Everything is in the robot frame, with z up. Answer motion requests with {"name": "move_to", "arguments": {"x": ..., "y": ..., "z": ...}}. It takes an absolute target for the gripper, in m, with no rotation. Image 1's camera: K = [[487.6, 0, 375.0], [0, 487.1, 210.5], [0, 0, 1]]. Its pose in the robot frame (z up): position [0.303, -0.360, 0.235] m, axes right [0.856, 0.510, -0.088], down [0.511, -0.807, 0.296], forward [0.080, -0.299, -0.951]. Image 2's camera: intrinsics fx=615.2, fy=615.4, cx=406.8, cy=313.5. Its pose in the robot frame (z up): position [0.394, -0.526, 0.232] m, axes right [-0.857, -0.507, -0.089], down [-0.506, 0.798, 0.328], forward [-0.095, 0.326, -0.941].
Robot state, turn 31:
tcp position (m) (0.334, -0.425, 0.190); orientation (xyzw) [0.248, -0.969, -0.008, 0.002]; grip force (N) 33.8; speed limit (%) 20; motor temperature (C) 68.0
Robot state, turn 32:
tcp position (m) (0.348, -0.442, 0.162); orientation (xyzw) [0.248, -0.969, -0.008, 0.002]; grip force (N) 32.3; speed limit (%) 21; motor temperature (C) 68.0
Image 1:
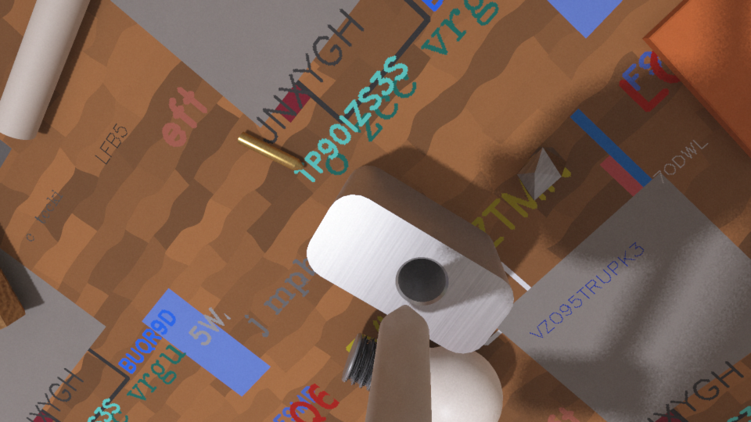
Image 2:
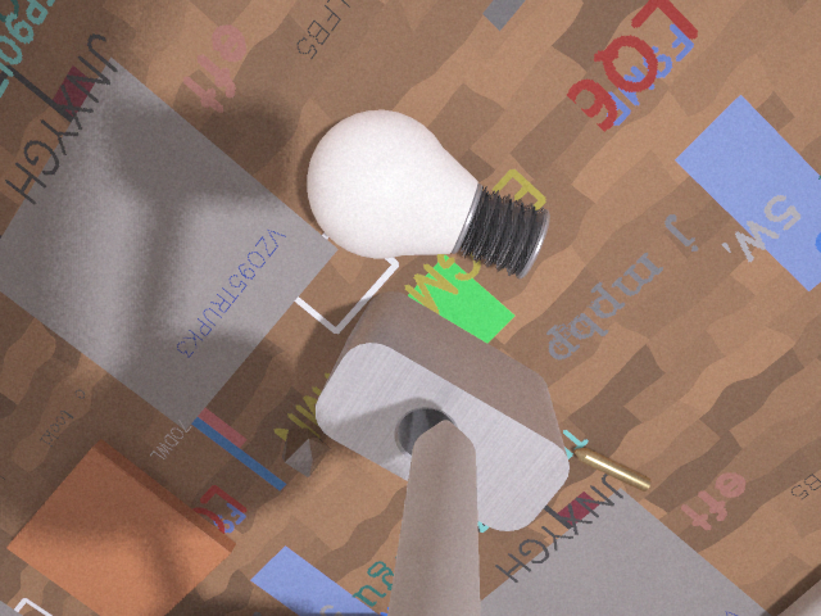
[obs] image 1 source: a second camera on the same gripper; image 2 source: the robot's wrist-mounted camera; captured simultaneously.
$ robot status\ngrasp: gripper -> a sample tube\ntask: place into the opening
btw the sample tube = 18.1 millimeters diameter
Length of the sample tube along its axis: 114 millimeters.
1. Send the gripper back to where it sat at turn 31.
{"name": "move_to", "arguments": {"x": 0.334, "y": -0.425, "z": 0.190}}

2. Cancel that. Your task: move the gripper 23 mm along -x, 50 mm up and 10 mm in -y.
{"name": "move_to", "arguments": {"x": 0.325, "y": -0.452, "z": 0.212}}

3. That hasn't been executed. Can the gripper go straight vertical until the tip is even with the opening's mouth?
{"name": "move_to", "arguments": {"x": 0.348, "y": -0.442, "z": 0.154}}
